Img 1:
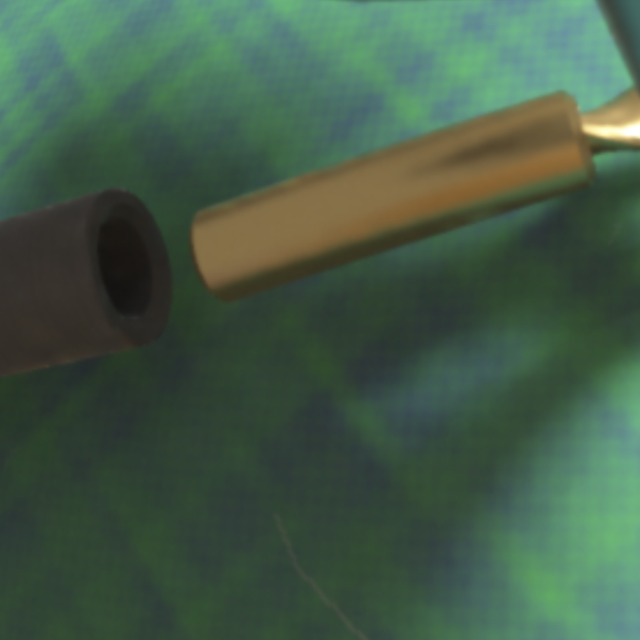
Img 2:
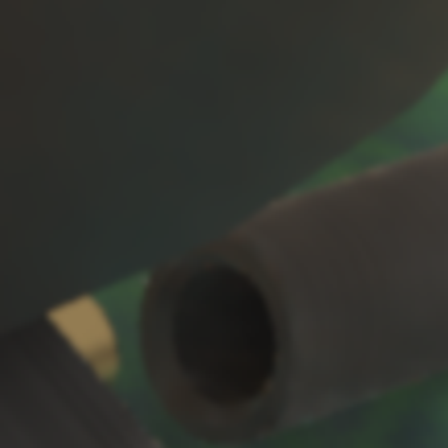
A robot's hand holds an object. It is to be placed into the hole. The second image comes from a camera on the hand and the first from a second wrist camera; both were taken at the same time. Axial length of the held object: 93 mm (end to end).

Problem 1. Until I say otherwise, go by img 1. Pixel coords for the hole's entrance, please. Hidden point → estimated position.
(133, 265)
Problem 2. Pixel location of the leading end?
(208, 258)
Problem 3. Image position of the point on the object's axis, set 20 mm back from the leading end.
(379, 200)
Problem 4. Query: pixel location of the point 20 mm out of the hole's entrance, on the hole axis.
(286, 228)
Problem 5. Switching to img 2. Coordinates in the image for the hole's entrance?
(210, 341)
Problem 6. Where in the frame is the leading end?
(79, 343)
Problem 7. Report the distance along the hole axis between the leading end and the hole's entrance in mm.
11.6 mm
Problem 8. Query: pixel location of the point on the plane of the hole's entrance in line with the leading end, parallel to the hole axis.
(200, 301)
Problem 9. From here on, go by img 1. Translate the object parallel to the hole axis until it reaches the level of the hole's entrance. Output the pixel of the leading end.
(121, 280)
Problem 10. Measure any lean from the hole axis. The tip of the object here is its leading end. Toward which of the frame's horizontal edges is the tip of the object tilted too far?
Toward the bottom edge
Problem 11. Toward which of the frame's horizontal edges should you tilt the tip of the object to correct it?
Toward the top edge
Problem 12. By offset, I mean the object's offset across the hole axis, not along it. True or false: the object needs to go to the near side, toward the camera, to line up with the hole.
False
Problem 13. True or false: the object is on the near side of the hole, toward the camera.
True
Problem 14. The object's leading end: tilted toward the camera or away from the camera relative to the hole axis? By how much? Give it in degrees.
Toward, 4°
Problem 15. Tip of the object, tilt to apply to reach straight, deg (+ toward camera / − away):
-4°
